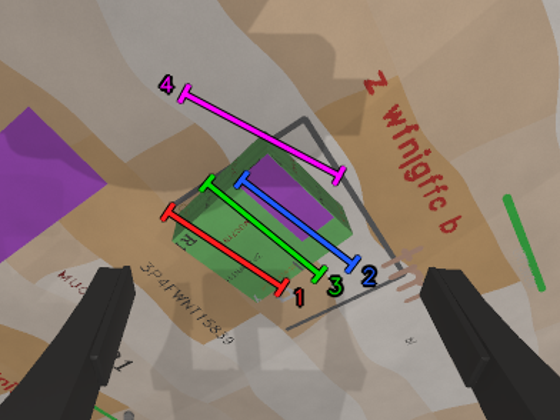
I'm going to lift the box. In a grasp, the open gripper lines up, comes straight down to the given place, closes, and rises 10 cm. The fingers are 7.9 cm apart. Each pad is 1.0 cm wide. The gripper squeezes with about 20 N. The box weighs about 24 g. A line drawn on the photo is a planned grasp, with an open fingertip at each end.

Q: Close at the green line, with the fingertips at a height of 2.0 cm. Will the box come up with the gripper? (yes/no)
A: yes
